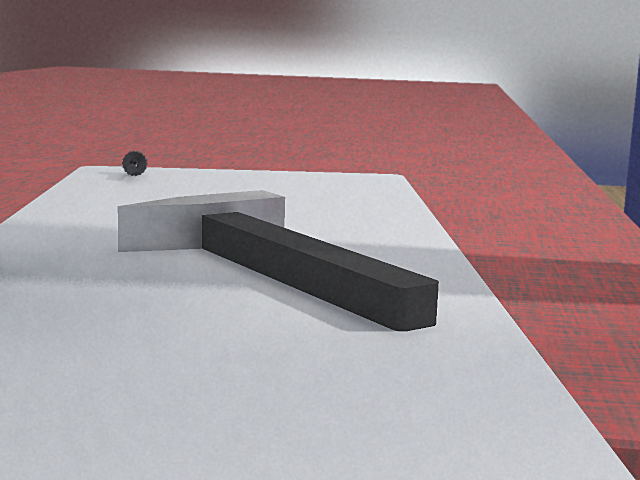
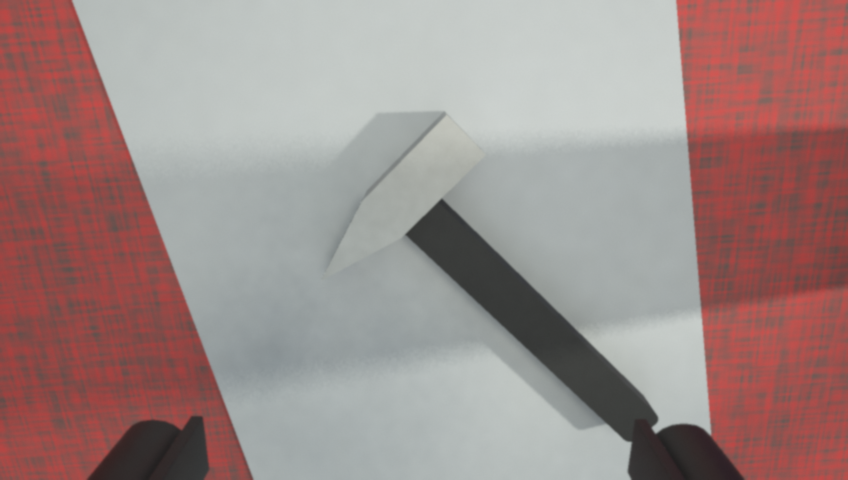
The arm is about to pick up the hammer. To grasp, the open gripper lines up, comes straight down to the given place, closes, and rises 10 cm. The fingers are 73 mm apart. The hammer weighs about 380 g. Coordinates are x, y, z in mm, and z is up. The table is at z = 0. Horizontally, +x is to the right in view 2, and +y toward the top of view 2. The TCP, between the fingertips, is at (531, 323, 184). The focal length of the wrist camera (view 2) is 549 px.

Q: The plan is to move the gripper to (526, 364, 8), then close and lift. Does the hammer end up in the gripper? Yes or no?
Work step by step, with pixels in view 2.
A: Open fingertips: (331, 116) and (490, 118)
Their height above the table: 8 mm
Way in: clear.
The fingers overlap it by 17 mm from their tips.
They meet a corner or a slope.
That's too steep for friction to hold.
Answer: No
